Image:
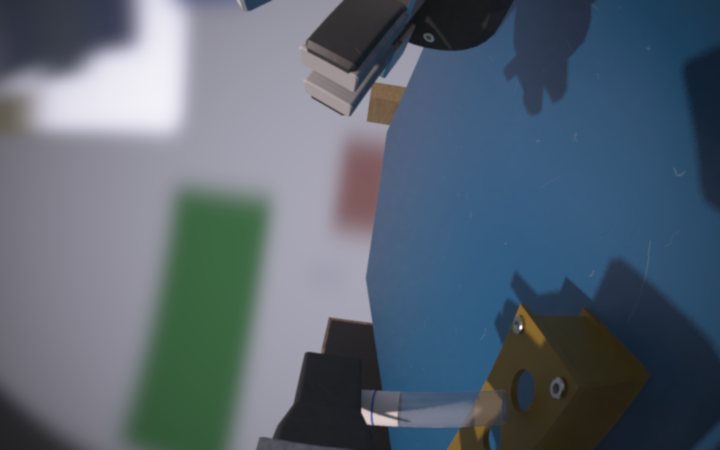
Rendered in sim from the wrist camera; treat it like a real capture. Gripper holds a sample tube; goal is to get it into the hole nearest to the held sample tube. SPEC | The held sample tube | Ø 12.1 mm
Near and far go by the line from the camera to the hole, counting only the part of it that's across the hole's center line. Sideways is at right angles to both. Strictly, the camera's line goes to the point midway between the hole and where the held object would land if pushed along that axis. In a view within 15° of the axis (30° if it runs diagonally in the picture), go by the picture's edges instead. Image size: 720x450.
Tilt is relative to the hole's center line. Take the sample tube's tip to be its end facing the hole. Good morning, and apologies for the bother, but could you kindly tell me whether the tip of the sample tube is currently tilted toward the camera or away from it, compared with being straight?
Toward
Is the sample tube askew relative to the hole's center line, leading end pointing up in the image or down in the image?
Up
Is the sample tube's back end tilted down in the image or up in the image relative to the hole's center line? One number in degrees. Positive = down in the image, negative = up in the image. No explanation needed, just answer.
2
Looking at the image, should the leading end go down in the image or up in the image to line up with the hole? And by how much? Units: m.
0.0052 m up
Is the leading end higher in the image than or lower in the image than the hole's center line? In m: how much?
0.0052 m lower
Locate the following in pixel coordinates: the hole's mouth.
(522, 390)
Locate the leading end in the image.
(505, 407)
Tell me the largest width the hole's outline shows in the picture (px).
44
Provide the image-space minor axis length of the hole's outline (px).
24
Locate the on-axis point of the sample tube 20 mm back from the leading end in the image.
(445, 409)
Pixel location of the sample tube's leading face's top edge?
(505, 391)
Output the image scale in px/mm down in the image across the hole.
2.9
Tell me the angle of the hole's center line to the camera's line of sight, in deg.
57
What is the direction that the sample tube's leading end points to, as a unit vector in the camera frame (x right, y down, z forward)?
[0.97, -0.04, -0.23]
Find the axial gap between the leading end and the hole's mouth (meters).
0.0058
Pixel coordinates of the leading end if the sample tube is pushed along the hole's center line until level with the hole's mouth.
(519, 406)
